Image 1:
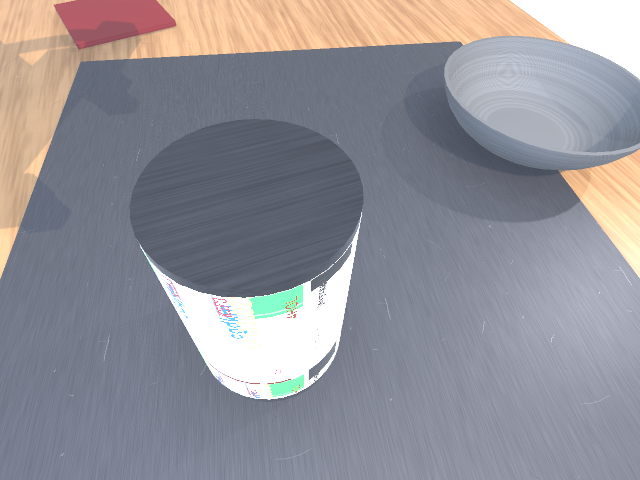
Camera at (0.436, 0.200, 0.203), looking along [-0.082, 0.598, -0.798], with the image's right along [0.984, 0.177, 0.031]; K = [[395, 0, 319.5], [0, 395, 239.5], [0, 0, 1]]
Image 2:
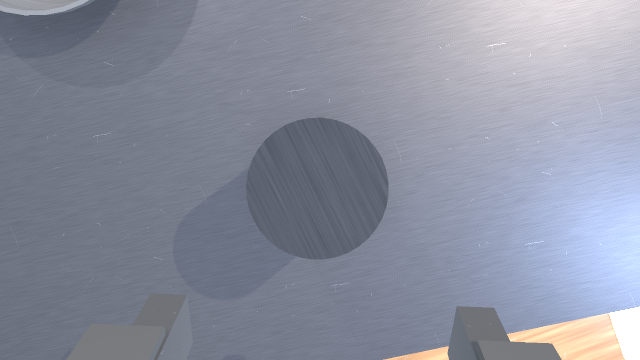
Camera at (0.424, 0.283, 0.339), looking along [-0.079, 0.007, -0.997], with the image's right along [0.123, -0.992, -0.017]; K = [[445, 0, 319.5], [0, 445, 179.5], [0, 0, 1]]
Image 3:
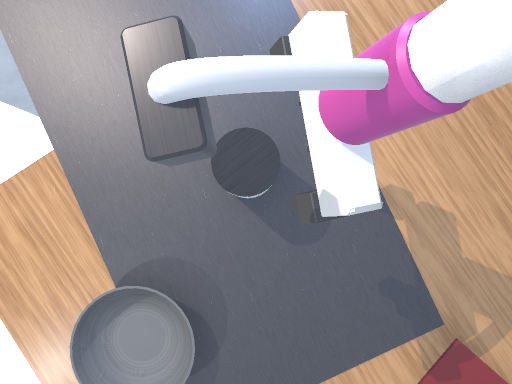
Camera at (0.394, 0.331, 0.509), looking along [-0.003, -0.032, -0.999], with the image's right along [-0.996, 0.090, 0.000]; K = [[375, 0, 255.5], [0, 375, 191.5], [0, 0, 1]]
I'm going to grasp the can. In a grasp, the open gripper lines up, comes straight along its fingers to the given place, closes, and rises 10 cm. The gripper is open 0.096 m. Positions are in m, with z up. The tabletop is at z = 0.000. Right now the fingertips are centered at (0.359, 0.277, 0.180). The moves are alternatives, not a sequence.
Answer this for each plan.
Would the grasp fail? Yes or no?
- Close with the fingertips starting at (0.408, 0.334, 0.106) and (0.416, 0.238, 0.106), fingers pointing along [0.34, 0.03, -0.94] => No
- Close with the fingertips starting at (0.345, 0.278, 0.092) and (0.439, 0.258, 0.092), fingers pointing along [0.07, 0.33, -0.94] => No
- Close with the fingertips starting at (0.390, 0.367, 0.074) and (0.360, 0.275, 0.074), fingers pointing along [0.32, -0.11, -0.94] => Yes
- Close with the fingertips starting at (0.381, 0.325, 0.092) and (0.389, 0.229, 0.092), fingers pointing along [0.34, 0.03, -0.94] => No
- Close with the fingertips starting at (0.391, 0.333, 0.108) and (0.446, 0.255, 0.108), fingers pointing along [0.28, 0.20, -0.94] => No
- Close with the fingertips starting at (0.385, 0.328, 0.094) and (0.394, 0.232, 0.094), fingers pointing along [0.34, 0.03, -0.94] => No
